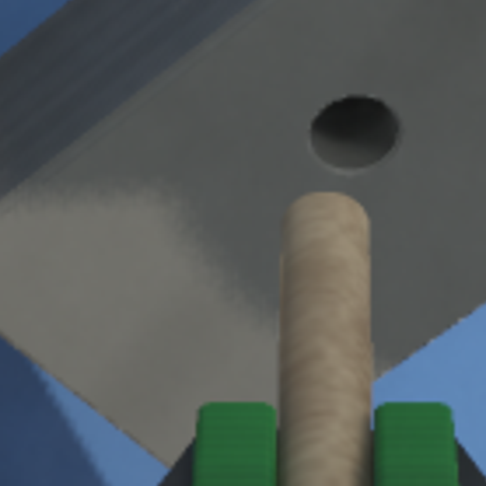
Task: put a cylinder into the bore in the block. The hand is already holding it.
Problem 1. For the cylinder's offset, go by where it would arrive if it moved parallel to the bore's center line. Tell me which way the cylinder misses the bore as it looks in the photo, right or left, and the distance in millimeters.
Left, 3.5 millimeters
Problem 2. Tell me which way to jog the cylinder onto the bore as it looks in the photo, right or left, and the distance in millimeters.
Right, 3.5 millimeters
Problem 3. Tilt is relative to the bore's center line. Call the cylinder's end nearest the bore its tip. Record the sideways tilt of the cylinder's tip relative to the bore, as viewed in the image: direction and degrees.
Right, 6.9°
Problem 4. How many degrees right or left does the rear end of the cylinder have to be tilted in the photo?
6.9° right.
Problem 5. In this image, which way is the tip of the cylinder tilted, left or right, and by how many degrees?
Right, 6.9 degrees
